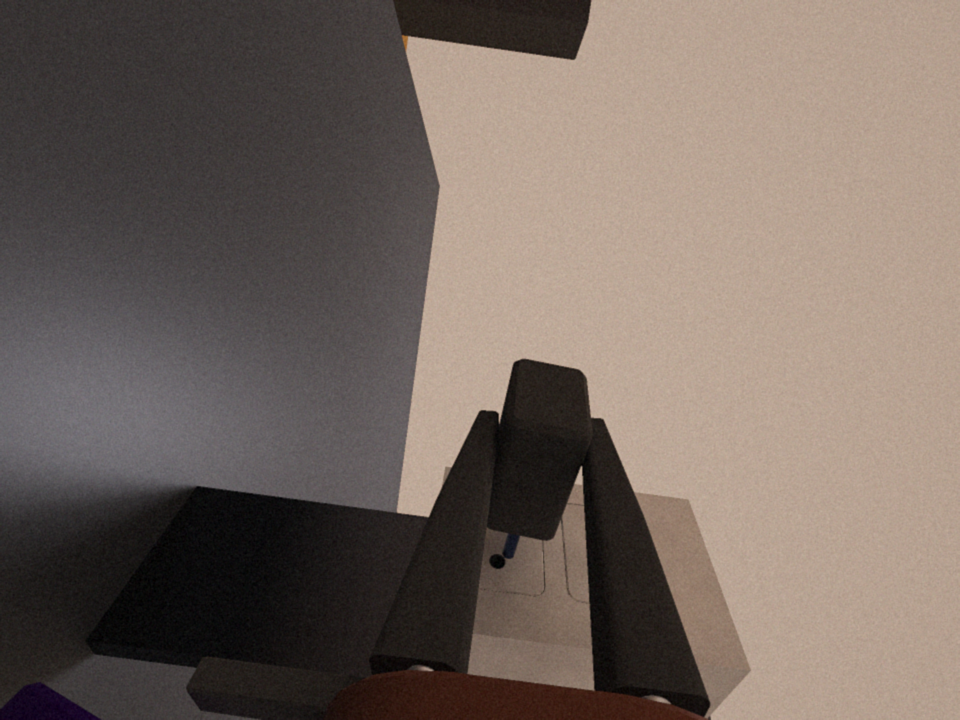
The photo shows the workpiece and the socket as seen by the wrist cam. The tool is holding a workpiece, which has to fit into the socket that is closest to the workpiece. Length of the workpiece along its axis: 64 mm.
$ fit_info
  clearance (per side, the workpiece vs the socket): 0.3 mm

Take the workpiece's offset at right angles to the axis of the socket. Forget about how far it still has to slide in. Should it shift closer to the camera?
Yes

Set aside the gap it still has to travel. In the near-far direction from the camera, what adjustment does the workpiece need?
Move it nearer the camera.
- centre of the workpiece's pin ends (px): (510, 531)
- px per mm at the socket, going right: 2.8
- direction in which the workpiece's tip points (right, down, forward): [-0.15, 0.82, 0.55]

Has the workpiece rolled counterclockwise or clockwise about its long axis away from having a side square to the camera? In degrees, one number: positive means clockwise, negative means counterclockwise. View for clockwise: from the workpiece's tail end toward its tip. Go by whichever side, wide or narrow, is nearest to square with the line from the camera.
-9

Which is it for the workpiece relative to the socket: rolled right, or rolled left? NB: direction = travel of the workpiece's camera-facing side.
left

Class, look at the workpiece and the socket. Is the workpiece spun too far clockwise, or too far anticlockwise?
clockwise
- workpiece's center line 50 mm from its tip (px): (540, 427)

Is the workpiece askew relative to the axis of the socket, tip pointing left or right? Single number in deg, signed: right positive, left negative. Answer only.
-2

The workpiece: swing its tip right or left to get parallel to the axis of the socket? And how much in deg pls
right, 2°

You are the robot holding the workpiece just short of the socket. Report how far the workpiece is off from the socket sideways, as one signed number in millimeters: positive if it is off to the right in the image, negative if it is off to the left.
+3.5 mm
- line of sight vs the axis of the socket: 37°
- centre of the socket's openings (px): (498, 537)
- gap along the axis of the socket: 0.19 cm
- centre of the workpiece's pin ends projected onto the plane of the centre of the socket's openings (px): (509, 534)

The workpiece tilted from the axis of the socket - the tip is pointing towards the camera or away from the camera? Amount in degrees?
towards, 1°
